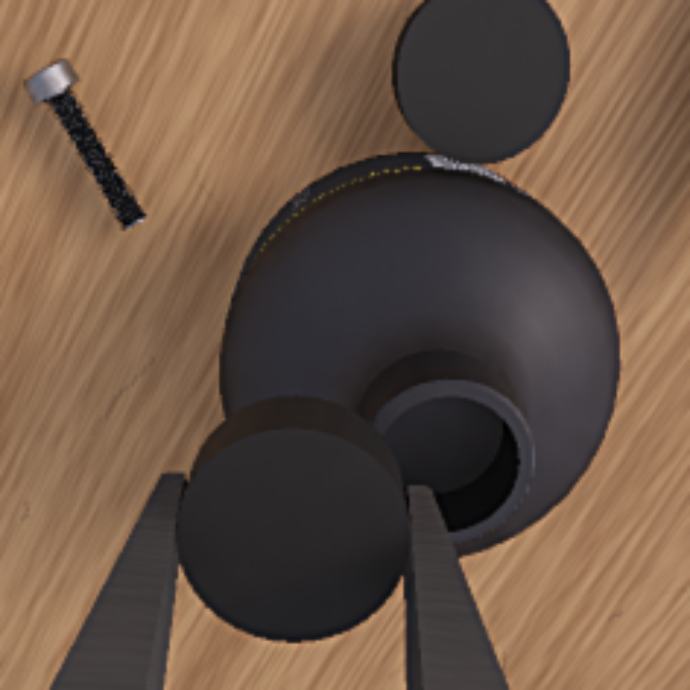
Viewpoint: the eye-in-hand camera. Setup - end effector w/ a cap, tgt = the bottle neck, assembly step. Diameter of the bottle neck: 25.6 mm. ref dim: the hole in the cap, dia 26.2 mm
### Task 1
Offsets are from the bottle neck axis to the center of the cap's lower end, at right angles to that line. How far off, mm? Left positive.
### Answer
22 mm
